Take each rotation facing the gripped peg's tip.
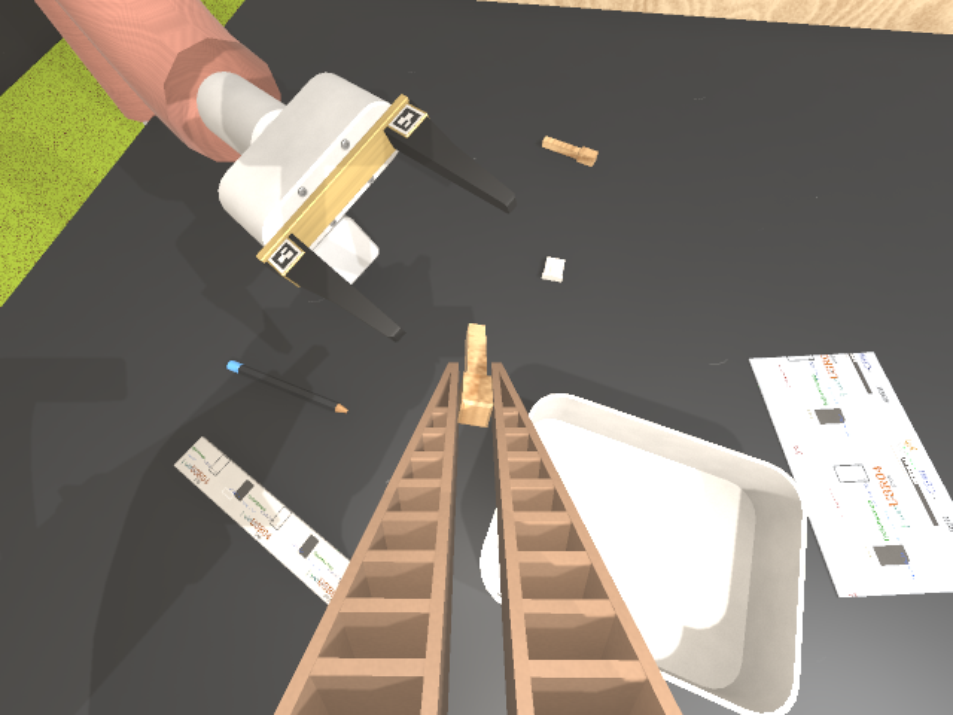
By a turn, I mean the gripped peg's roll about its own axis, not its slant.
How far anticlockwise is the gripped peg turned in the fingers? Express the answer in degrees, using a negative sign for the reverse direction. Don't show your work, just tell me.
+11

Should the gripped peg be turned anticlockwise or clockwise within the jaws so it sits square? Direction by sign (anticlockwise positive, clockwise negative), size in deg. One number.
-11
